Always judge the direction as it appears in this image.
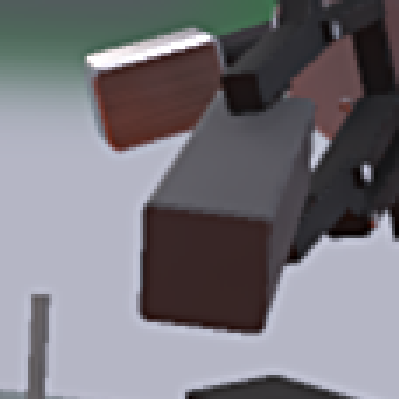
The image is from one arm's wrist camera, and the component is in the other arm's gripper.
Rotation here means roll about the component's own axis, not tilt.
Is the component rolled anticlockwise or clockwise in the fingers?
clockwise
